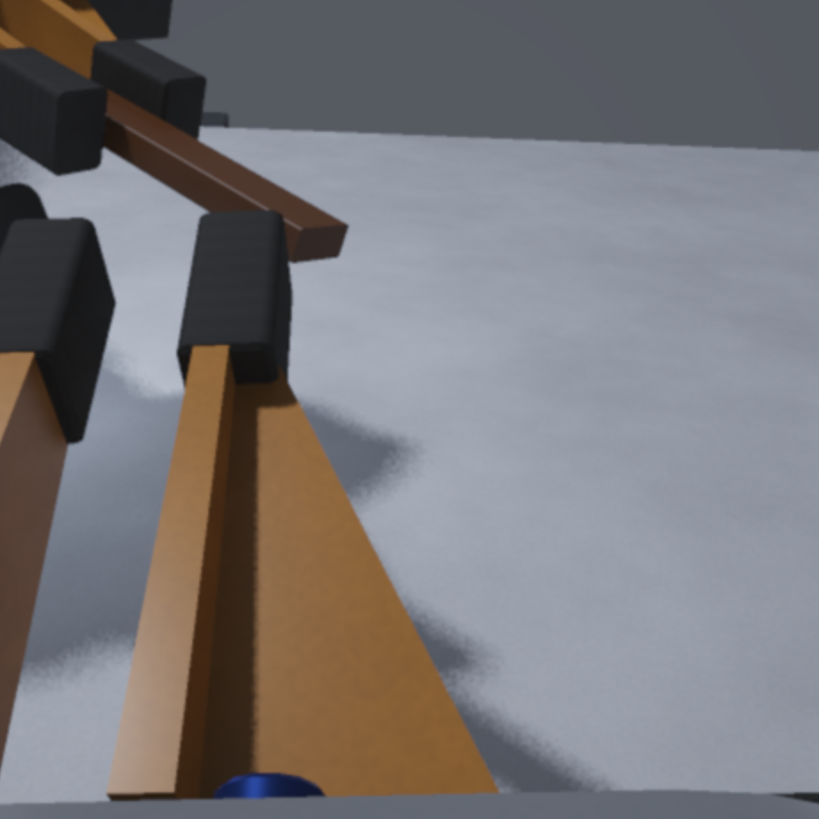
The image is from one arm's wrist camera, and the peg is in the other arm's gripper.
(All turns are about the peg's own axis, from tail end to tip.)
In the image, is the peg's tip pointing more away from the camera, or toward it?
Toward
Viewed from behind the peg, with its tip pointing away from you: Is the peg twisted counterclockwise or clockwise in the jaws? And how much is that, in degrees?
Counterclockwise, 9 degrees
